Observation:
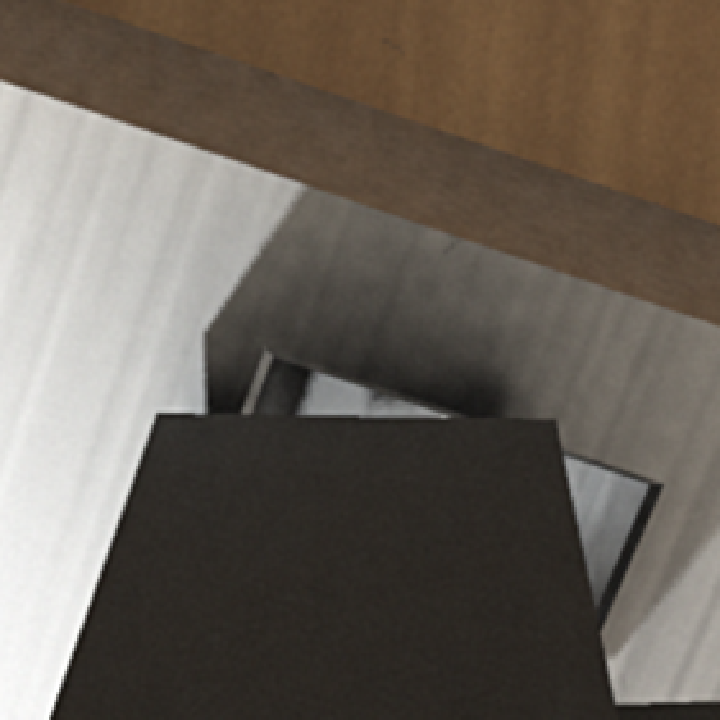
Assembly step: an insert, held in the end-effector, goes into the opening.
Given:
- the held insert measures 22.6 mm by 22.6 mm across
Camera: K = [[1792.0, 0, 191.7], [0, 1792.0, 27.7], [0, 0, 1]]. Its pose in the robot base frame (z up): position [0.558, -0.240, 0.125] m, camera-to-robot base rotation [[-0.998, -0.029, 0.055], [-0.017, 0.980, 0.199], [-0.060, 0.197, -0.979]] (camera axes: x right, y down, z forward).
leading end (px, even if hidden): x=356, y=596
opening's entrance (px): x=393, y=597
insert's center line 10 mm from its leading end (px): x=351, y=689
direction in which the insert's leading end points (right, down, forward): [0.12, -0.18, 0.98]
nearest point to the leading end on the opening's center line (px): x=396, y=627
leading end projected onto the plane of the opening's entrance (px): x=355, y=567

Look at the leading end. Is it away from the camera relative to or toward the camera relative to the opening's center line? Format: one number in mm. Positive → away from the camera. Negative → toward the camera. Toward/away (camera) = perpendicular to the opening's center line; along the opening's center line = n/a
-2

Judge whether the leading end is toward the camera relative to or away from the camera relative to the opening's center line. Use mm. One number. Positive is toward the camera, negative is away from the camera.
2

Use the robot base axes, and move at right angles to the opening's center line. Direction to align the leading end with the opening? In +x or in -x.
-x

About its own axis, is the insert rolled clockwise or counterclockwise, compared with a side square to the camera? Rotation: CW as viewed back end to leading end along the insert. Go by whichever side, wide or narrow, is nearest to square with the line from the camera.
counterclockwise

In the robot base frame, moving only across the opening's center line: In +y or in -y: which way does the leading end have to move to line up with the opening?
+y

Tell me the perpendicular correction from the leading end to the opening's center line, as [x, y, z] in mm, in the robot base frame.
[-2.4, 1.9, 0.0]

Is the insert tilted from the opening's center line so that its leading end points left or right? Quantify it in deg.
right, 3.2°

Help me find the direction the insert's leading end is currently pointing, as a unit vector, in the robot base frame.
[-0.06, 0.02, -1.00]

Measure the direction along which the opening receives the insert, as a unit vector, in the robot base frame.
[0.00, 0.00, -1.00]

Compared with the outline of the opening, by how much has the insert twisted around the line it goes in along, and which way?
Anticlockwise, 20.5°.

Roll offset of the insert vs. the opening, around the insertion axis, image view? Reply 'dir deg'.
ccw 20.5
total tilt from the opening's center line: 3.5°
